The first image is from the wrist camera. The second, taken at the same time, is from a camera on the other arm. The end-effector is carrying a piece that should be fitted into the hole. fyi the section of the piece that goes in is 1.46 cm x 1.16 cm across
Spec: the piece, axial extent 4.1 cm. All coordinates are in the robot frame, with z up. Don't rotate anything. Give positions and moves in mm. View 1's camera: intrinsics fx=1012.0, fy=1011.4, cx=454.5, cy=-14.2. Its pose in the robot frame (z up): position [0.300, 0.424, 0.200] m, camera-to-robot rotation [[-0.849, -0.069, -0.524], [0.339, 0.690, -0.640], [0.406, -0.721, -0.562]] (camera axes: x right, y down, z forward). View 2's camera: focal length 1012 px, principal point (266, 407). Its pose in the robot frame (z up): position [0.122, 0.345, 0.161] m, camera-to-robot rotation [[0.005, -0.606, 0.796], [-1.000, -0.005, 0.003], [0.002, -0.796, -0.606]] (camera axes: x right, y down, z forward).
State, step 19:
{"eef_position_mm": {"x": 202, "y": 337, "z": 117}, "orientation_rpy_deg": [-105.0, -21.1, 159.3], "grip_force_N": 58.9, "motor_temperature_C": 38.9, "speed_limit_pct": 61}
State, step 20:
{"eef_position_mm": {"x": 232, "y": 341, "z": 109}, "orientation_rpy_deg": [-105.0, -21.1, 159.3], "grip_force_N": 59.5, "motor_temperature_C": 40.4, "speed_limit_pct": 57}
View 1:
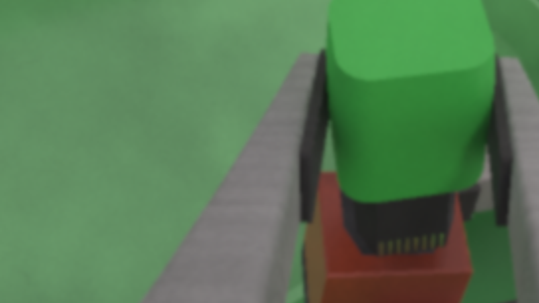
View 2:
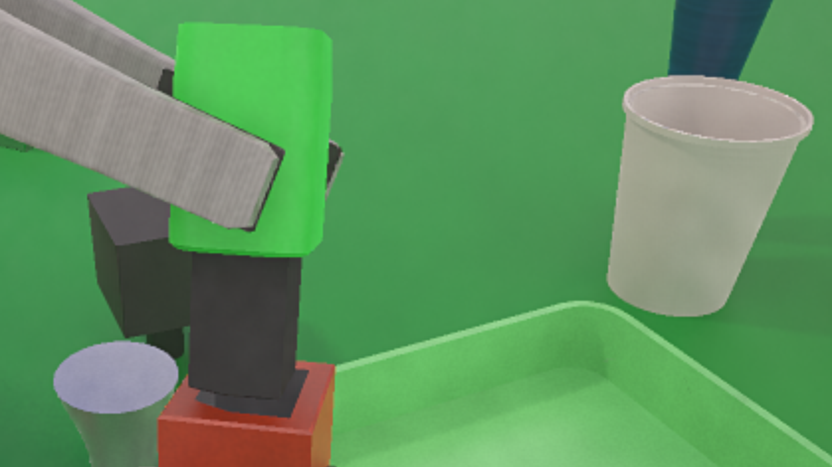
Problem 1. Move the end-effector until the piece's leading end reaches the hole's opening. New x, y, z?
{"x": 233, "y": 340, "z": 107}

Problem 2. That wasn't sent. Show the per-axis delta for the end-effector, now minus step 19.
{"x": 30, "y": 4, "z": -8}

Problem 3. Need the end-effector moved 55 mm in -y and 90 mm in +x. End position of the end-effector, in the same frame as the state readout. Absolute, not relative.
{"x": 322, "y": 286, "z": 109}
